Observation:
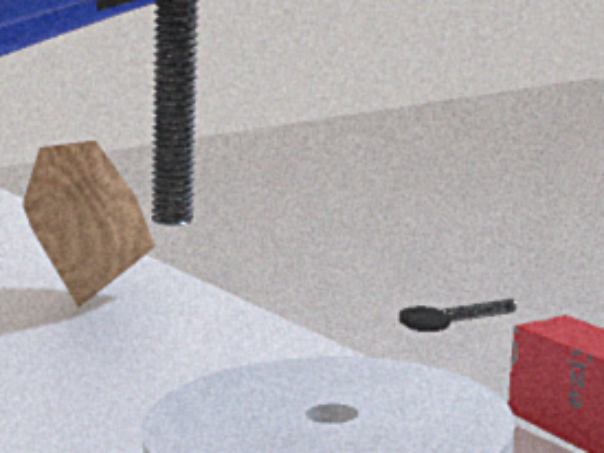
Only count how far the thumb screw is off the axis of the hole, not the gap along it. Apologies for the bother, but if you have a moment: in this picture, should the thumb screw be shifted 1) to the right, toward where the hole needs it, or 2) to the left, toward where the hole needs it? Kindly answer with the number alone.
1
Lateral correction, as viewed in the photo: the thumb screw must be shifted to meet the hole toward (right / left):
Right
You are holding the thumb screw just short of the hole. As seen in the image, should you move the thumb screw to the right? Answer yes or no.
Yes
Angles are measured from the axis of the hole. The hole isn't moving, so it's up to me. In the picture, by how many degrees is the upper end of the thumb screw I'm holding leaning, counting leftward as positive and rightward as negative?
-5.0°
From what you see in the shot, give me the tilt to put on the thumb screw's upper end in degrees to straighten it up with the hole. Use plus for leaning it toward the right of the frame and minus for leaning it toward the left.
-5.0°
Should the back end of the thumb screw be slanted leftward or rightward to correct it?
It should be slanted leftward.
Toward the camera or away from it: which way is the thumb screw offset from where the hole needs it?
Away
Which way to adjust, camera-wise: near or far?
Near.
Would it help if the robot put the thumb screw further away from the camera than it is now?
No
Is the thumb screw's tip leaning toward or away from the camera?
It's leaning away from the camera.
